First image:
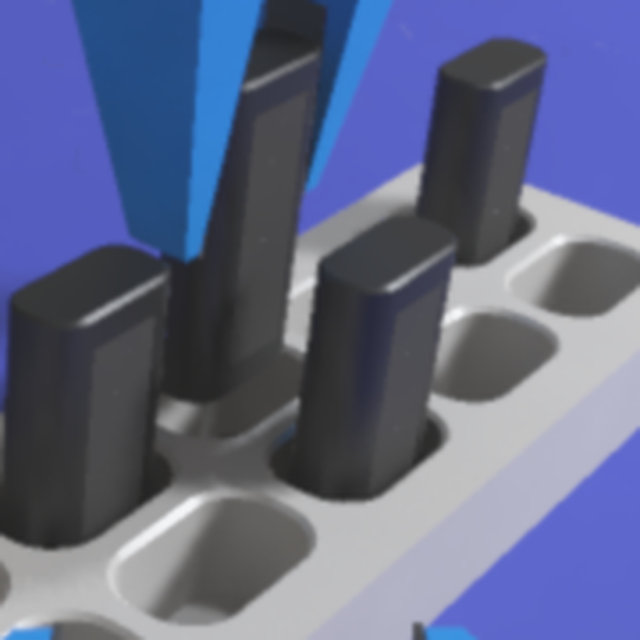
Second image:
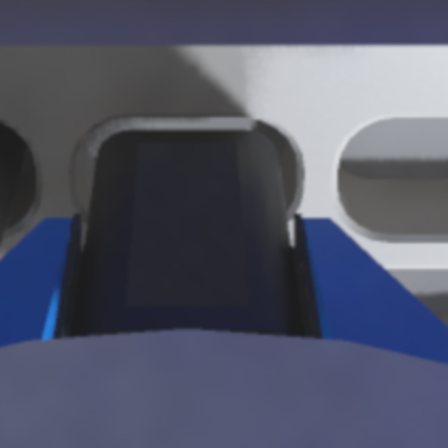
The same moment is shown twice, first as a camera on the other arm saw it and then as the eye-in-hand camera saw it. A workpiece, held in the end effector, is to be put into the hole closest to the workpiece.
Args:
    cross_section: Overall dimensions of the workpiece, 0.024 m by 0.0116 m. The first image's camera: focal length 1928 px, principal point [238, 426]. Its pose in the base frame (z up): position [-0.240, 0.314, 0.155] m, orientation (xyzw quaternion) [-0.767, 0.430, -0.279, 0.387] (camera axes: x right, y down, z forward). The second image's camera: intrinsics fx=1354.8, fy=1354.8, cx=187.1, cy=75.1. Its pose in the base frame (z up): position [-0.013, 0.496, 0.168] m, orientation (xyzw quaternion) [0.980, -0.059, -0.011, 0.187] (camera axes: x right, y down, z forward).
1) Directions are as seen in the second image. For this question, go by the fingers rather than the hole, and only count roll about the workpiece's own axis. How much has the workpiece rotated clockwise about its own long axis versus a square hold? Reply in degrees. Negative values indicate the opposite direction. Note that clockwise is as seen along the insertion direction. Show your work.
Across its tip, its midline runs from [100, 168] to [274, 168]
Square in the fingers, that would run from [100, 168] to [274, 168]
So it's rolled about 0°
Final answer: 0
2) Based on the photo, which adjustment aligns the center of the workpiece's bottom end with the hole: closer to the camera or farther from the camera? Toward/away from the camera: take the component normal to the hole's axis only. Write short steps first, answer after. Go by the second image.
The second image: tip at [187, 168], hole at [186, 179]
The first image: tip at [217, 367], hole at [229, 384]
Let g be the gap along the axis, d the offset away from the second image's camera, and s the offset to the right in the second image
s ≈ 0.1 mm
In the second image it looks -1.5 mm out along the axis: 0.44 g + 0.9 d = -1.5
In the first image it looks 2.3 mm out along the axis: 0.85 g - 0.28 d + 0.45 s = 2.3
Solving: g = 1.8 mm, d = -2.6 mm
Final answer: Farther
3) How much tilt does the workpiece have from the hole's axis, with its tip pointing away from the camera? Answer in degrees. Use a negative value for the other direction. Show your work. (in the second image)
Tip at [187, 168]
30 mm back along its center line: [187, 285]
If it were straight, that would be at [187, 285]
The difference has a component of 0.0 px closer to the camera
At about 7.88 px/mm, that's 0.0 / 7.88 = 0.0 mm
Its back end leans asin(0.0 / 30) = 0° that way
Final answer: 0
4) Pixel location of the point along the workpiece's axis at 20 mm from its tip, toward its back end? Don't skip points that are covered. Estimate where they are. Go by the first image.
[229, 247]
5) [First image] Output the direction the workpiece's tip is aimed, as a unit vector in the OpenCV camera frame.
[-0.10, 0.83, 0.55]
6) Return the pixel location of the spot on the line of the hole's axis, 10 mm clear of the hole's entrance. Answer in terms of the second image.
[186, 214]
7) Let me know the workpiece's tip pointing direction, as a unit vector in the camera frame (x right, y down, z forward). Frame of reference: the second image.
[0.00, -0.37, 0.93]
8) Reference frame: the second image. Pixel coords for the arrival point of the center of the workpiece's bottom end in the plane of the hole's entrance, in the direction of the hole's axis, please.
[187, 162]
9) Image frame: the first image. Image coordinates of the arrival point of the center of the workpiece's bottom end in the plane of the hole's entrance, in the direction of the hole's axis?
[215, 377]
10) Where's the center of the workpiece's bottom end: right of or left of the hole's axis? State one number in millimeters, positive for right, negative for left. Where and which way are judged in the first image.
-2.1
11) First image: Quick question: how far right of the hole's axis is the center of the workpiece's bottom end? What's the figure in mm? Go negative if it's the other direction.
-2.1
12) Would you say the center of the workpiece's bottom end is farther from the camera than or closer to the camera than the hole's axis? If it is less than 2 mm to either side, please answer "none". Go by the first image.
none
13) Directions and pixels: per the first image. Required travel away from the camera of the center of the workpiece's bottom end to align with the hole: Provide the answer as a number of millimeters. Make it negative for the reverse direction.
-1.5
